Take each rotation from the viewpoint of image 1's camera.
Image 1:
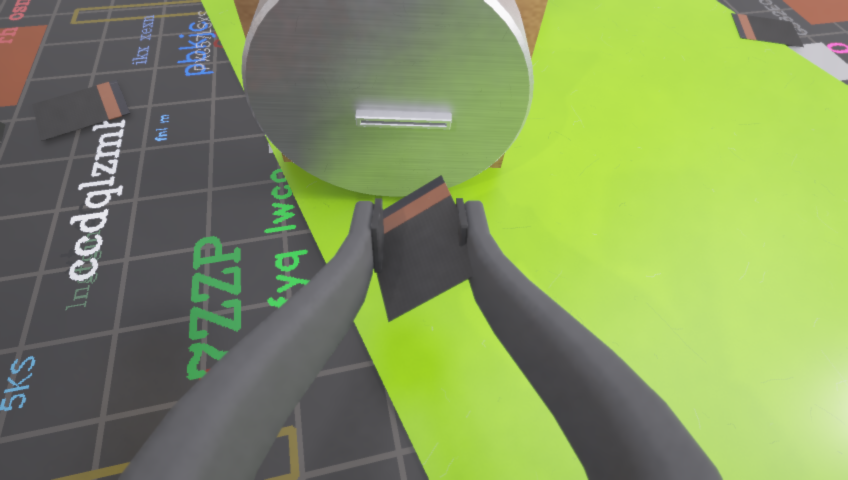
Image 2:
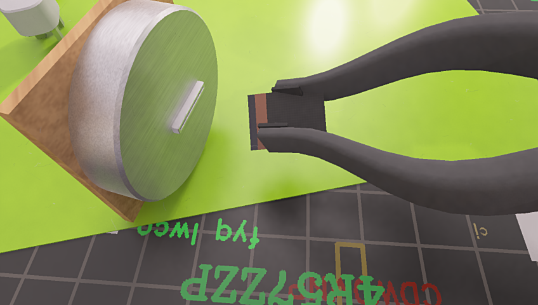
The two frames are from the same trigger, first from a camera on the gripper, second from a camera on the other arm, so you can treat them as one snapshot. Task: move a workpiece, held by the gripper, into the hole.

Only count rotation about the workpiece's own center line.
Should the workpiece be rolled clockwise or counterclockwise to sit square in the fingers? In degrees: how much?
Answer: 28° clockwise
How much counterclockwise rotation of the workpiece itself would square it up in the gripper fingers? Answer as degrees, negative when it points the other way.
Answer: -28
